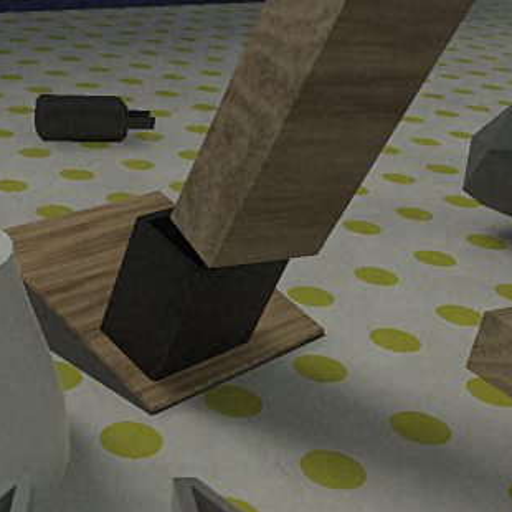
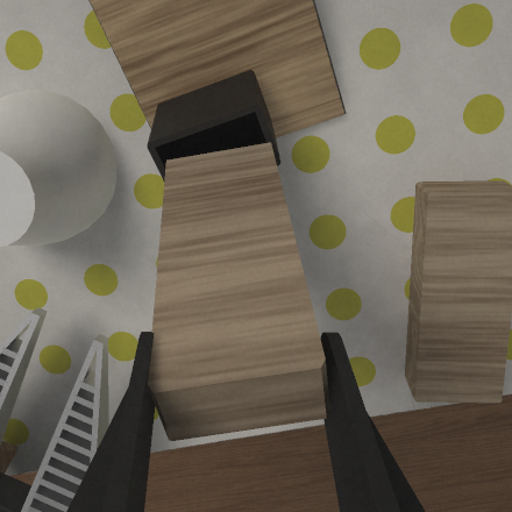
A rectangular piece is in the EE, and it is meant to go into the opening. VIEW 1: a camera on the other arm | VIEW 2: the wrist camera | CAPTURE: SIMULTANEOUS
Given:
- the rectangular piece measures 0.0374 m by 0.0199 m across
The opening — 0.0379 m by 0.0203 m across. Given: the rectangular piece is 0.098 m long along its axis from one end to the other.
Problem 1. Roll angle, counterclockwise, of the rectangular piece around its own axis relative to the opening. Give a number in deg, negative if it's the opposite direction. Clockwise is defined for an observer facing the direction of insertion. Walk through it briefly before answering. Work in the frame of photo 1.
Across its tip, its midline runs from [225, 219] to [261, 261]
Matched to the opening, that would run from [221, 219] to [265, 260]
So it's rolled about 11° clockwise
Final answer: -11
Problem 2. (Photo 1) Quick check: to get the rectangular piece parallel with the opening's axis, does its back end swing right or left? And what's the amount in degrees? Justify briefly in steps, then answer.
Tip at [243, 240]
50 mm back along its center line: [335, 66]
If it were straight, that would be at [323, 59]
The difference has a component of 13.5 px right
At about 4.47 px/mm, that's 13.5 / 4.47 = 3.0 mm
Its back end leans asin(3.0 / 50) = 3° that way, so its tip points left
Final answer: left, 3 degrees
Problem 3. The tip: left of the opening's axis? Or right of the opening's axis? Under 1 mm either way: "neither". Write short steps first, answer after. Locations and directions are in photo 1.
Tip at [243, 240], opening at [220, 228]
Gap along the axis ≈ 1.4 mm
Pushed straight in, it lands at [241, 244]
Its miss has a component of 25.0 px right
Scale that way ≈ 3.74 px/mm
Offset = 25.0 / 3.74 = 6.7 mm
Final answer: right
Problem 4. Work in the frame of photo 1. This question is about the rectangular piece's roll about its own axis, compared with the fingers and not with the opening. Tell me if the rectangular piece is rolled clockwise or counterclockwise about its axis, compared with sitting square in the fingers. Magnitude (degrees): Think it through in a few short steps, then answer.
Across its tip, its midline runs from [225, 219] to [261, 261]
Square in the fingers, that would run from [230, 219] to [256, 262]
So it's rolled about 11° counterclockwise
Final answer: counterclockwise, 11 degrees
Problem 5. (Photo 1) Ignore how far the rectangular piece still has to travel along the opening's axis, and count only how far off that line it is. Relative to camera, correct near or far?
Far
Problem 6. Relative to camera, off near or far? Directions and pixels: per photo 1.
Near
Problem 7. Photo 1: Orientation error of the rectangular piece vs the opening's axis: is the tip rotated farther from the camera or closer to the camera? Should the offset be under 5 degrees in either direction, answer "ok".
ok
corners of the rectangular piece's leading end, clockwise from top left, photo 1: [174, 223], [273, 215], [309, 256], [208, 268]
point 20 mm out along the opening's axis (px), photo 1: [247, 163]
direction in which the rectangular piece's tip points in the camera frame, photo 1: [-0.29, 0.65, 0.70]
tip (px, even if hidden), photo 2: [223, 173]
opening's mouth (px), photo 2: [214, 154]
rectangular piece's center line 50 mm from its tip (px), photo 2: [230, 262]
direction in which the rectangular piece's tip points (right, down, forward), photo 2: [-0.05, -0.55, 0.83]
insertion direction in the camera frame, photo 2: [-0.02, -0.51, 0.86]
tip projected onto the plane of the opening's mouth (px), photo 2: [223, 171]
